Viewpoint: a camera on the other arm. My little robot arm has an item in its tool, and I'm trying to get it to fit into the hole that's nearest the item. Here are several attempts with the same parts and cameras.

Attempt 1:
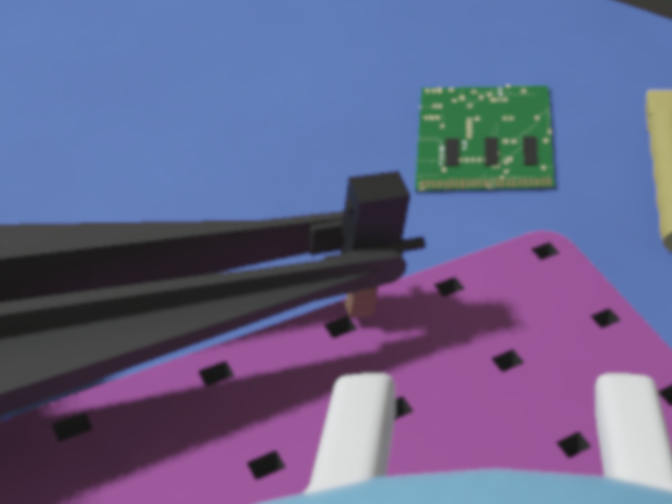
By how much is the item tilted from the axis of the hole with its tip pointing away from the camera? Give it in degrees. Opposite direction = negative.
0

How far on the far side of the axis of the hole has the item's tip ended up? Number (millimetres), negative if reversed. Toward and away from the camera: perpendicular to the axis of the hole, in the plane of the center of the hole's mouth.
3.1

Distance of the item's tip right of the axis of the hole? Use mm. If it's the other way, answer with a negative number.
4.4

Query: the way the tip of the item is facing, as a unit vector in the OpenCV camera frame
[-0.19, 0.79, 0.59]

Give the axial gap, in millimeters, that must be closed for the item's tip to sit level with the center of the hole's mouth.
3.1 mm

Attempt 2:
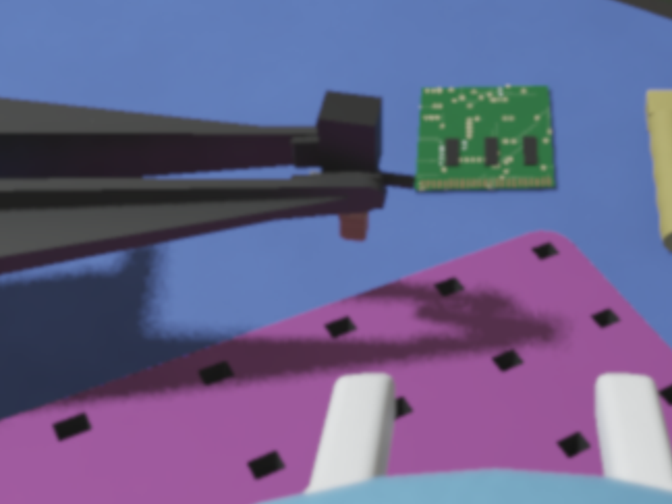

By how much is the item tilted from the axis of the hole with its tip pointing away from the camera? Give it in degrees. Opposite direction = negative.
8

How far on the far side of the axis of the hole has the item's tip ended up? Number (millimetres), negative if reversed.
4.3

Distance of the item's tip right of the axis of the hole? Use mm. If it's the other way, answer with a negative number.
0.6

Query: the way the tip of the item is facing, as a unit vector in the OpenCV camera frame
[-0.07, 0.71, 0.70]

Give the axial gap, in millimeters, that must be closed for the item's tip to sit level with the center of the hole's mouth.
30.1 mm

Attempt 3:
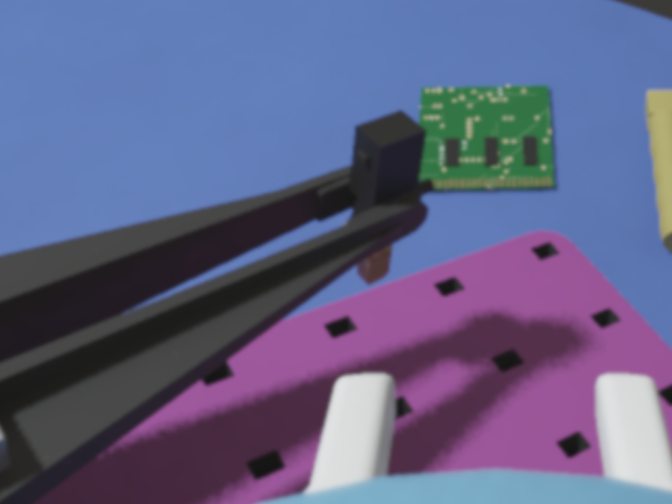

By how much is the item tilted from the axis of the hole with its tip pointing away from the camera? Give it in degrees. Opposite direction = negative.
-3

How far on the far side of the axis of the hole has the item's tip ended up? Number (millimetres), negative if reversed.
-7.1

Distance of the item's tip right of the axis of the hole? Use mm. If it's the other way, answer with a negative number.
6.3

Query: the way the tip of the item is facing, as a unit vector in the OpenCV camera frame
[-0.16, 0.82, 0.55]

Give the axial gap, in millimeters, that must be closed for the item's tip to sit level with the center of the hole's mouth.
27.5 mm

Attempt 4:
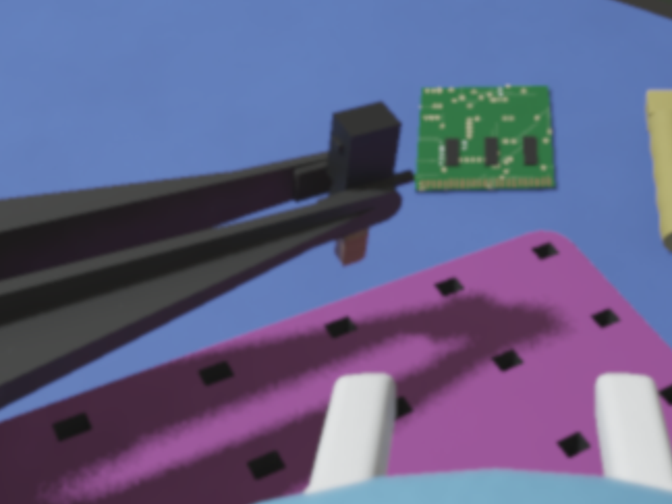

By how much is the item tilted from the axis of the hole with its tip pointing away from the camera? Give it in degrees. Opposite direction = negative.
0

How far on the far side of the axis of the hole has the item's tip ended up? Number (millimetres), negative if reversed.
0.0

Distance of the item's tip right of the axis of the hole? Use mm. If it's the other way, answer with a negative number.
0.0

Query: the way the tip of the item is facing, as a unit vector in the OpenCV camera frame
[-0.17, 0.79, 0.59]

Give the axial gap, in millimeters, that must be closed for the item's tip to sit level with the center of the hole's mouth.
25.6 mm

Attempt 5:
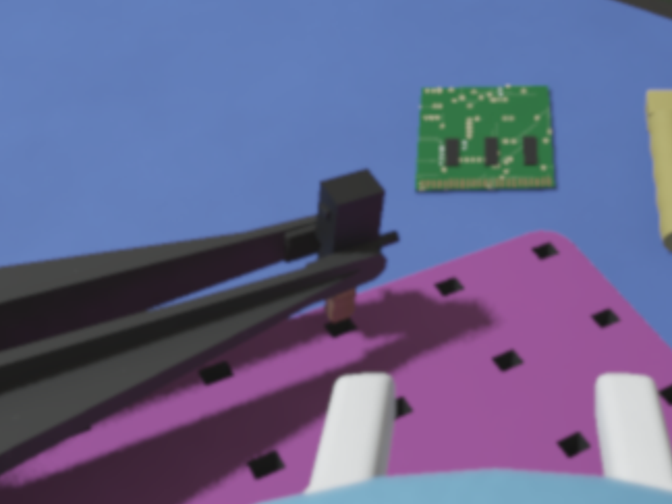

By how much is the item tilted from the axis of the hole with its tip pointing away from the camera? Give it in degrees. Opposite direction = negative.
-1

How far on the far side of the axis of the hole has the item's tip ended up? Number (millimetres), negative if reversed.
1.2

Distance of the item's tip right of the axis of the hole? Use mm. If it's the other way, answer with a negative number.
-1.0

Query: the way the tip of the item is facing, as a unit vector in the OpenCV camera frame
[-0.16, 0.80, 0.58]

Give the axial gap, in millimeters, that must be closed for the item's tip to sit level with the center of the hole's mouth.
3.1 mm

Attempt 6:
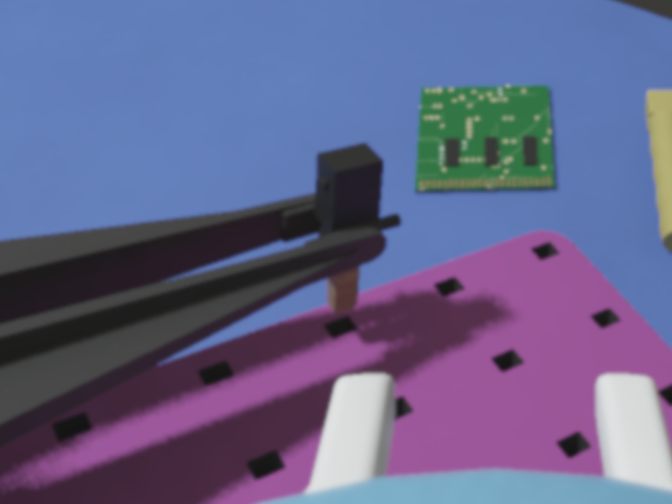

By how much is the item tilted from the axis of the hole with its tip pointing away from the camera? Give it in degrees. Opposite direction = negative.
-9

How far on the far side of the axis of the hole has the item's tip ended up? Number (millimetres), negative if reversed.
-3.2

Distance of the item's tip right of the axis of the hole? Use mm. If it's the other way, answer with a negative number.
-0.4

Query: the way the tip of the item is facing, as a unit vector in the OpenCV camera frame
[-0.12, 0.88, 0.46]

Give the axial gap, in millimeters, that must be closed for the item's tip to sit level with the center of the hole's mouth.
11.1 mm

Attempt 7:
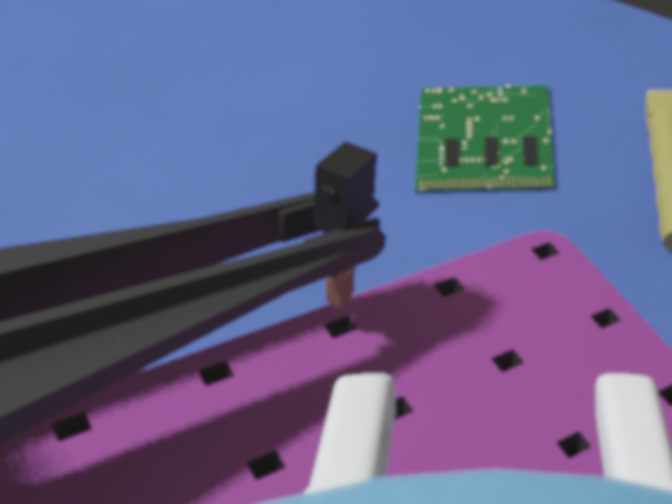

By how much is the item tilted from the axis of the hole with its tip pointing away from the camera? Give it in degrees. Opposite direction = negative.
-5

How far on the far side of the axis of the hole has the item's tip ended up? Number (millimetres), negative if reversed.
1.4

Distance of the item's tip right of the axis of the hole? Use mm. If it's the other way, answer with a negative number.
-1.1

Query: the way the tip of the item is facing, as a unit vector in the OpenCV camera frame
[-0.12, 0.85, 0.52]

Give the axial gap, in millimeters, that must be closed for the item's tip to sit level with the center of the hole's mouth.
8.4 mm

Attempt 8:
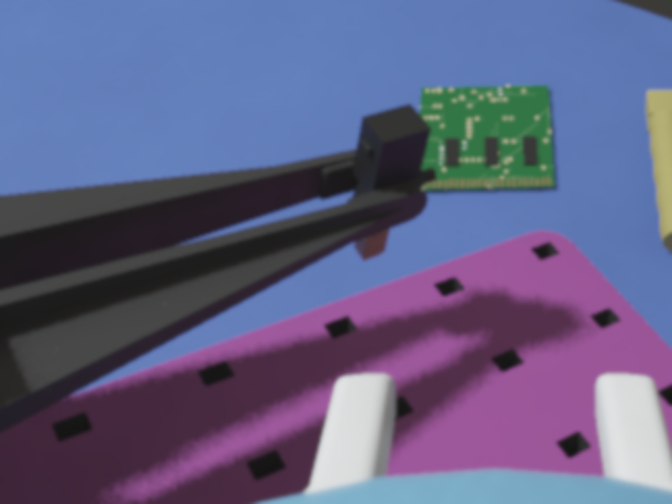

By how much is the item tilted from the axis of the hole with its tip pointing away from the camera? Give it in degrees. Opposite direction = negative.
4

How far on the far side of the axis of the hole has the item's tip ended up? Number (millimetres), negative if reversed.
3.8

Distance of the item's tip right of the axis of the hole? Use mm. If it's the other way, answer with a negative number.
4.7

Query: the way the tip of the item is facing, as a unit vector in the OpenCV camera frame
[-0.22, 0.74, 0.63]

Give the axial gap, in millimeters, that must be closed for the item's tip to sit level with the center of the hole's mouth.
24.8 mm
